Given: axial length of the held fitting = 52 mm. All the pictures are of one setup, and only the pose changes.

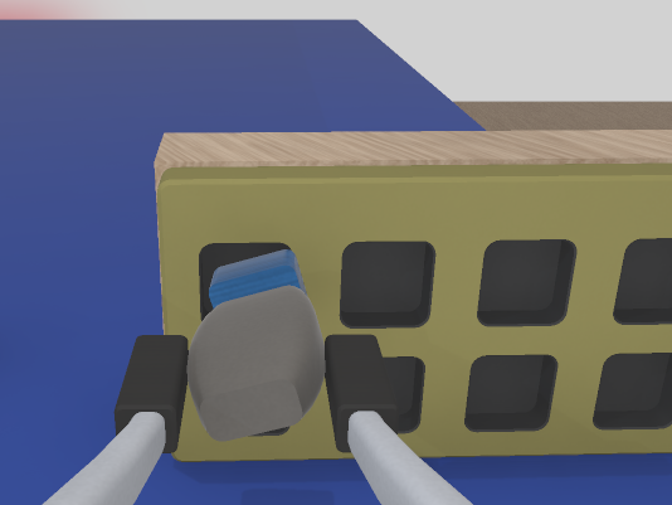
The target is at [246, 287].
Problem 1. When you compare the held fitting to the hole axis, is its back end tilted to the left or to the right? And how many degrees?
left, 4°
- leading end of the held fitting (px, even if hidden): [264, 295]
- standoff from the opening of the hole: 5.5 mm

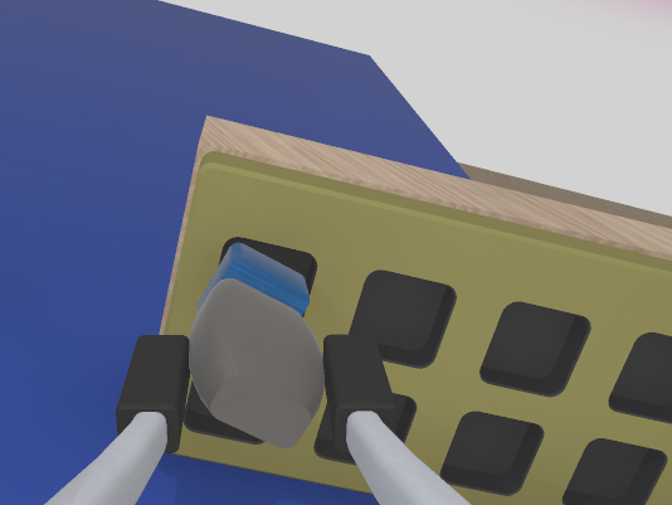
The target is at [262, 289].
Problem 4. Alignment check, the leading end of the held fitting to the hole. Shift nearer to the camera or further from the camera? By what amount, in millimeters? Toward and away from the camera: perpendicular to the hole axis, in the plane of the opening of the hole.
nearer, 0.6 mm
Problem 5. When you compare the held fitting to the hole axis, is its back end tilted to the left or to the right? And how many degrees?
right, 2°
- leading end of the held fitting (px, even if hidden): [251, 292]
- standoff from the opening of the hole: 0.5 mm

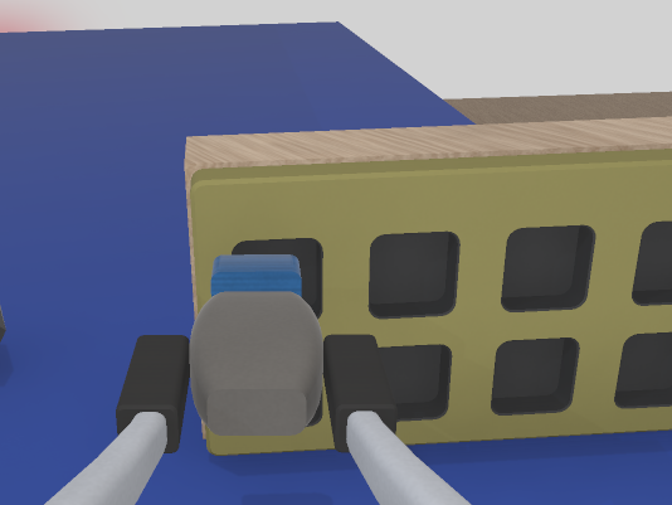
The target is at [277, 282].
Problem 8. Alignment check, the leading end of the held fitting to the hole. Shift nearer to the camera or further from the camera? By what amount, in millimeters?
further, 2.6 mm
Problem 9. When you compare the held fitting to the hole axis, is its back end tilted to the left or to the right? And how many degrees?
left, 3°
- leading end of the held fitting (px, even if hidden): [256, 293]
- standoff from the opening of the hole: 10.8 mm

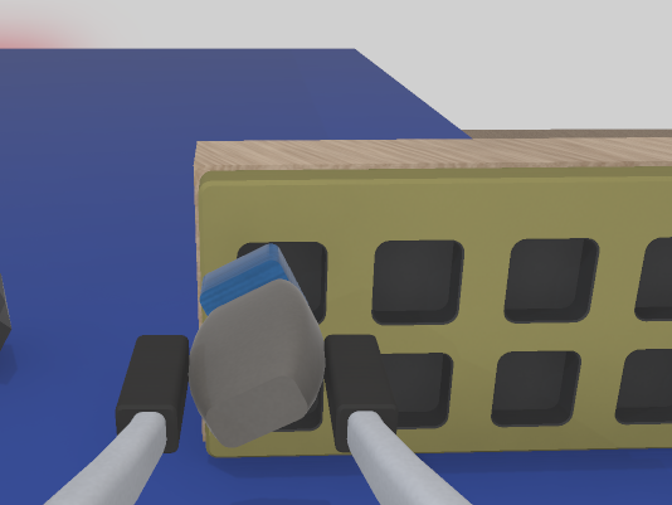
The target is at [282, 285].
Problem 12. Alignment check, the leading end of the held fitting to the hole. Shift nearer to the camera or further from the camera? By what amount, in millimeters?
further, 3.3 mm
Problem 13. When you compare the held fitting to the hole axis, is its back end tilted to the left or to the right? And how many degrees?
left, 2°
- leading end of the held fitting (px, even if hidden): [256, 293]
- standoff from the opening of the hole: 12.0 mm

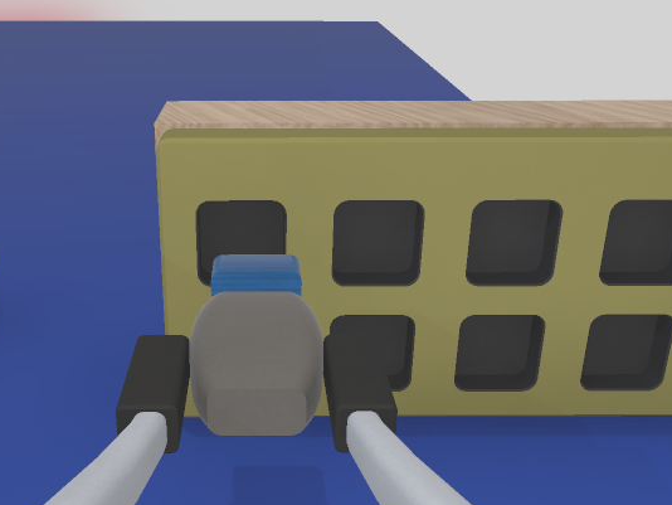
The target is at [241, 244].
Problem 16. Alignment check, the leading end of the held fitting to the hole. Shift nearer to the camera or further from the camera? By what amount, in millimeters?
nearer, 5.5 mm
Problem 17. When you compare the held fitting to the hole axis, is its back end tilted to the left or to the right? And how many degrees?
0°
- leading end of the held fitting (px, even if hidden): [256, 293]
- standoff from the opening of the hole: 16.0 mm

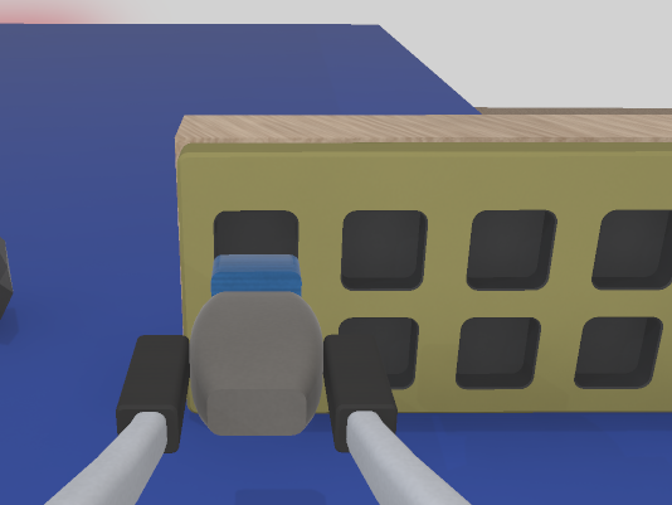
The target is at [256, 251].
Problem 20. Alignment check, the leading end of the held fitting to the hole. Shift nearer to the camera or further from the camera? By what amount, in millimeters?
0.0 mm
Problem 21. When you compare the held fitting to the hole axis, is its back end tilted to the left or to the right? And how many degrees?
0°
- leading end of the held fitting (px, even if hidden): [256, 293]
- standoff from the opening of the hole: 27.9 mm

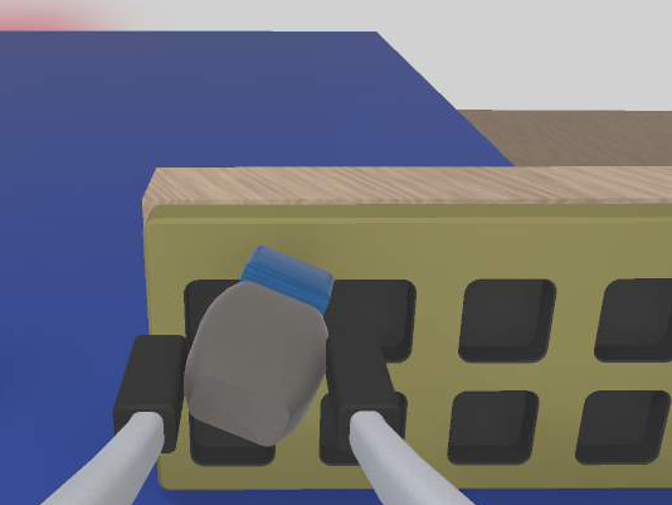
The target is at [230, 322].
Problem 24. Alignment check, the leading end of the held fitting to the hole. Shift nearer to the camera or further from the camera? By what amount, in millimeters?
further, 9.1 mm
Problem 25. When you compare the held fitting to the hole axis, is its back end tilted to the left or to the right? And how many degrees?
left, 9°
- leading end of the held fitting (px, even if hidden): [282, 294]
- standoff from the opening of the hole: 6.2 mm
